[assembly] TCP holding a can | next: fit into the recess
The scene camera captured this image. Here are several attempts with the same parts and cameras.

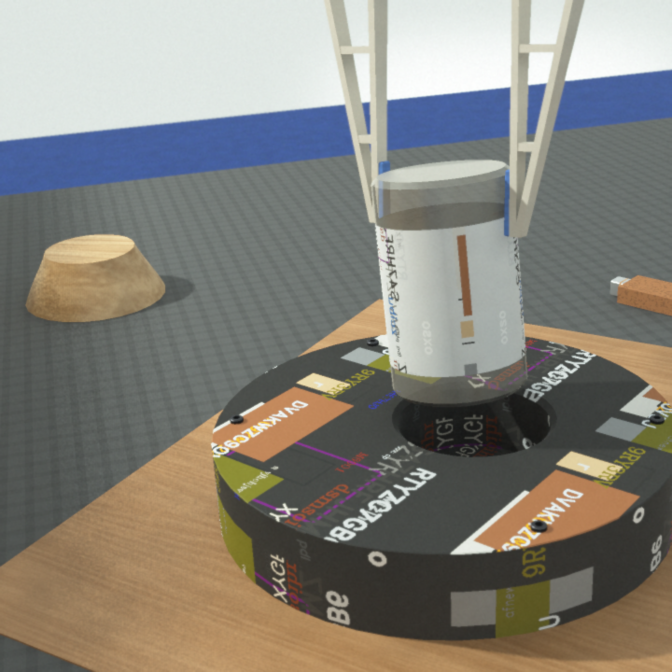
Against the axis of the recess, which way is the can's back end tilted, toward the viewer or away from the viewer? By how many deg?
Away, 7°

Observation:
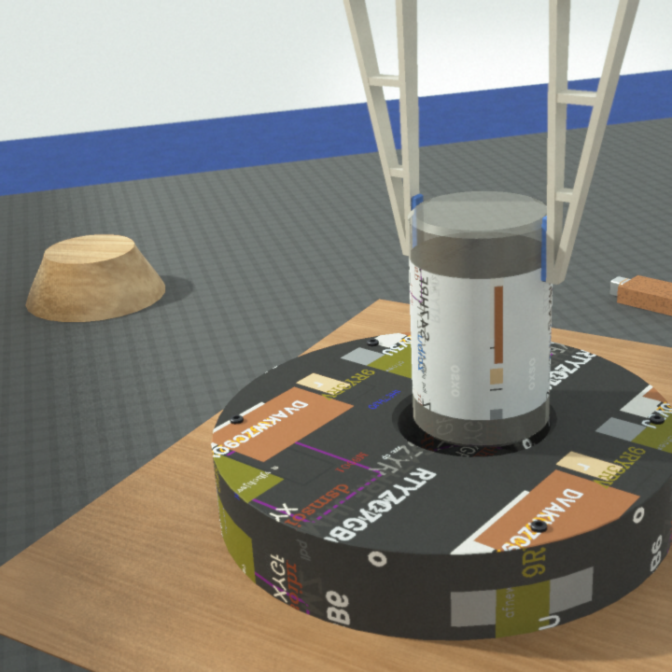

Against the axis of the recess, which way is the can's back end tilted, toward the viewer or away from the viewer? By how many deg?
0°

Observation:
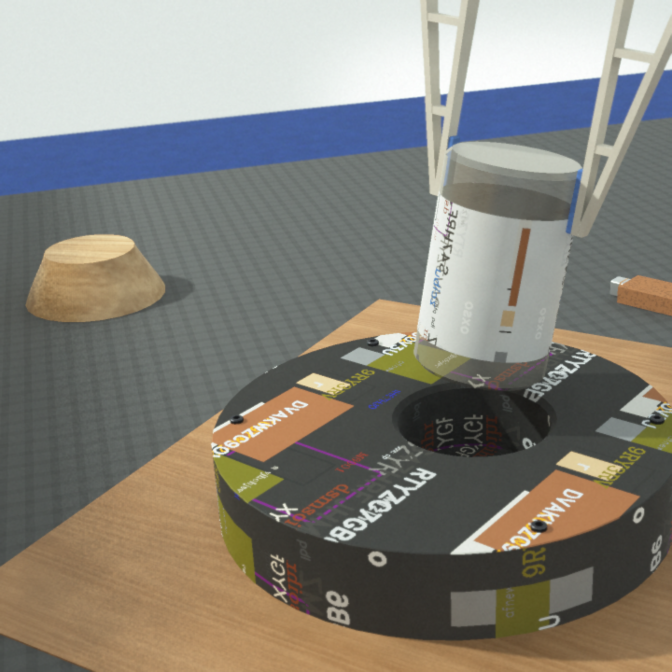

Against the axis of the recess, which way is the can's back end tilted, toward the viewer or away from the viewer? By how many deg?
Away, 3°
